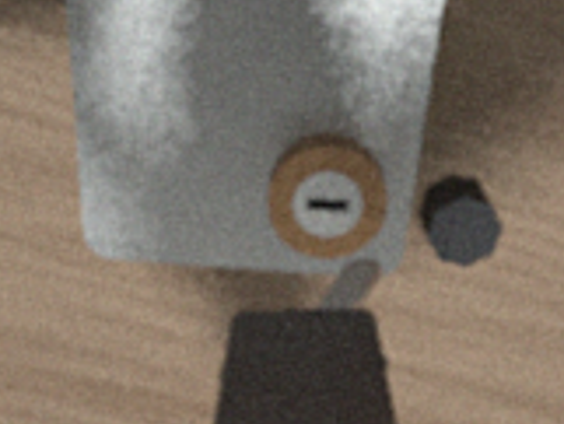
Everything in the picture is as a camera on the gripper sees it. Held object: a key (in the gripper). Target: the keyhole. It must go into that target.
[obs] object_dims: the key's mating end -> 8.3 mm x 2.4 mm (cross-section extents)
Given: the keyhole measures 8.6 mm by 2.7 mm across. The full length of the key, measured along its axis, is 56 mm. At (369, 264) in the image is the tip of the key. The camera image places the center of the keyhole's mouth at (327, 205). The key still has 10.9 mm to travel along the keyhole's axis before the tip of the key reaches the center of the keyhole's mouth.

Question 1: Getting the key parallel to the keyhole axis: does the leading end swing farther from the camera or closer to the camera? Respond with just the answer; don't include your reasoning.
Closer

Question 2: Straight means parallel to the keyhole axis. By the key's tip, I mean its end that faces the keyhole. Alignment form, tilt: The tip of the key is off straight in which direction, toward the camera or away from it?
The tip is off straight by 6° away from the camera.
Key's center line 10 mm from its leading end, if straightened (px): (373, 288)

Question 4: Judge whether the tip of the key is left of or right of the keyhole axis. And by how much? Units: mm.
7.2 mm right

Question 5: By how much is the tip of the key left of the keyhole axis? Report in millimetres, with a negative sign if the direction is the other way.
-7.2

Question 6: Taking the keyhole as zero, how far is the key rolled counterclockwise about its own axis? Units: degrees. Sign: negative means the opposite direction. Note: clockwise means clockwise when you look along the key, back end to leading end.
6

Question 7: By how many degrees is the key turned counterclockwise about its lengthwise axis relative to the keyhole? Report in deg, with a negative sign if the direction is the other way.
6
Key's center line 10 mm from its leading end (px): (358, 284)
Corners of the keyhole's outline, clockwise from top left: (307, 197), (348, 200), (347, 212), (306, 209)

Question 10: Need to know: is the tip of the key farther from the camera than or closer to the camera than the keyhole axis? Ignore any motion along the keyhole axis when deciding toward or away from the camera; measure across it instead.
Farther

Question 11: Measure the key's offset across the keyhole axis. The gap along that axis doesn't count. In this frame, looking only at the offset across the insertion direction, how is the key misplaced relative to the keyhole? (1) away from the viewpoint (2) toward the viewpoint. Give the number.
1
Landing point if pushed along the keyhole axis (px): (366, 240)

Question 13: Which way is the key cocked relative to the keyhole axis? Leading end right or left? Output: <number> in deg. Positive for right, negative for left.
16

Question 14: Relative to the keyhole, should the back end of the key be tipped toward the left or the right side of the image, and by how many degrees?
Toward the right side, 16 degrees
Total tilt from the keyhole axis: 17°
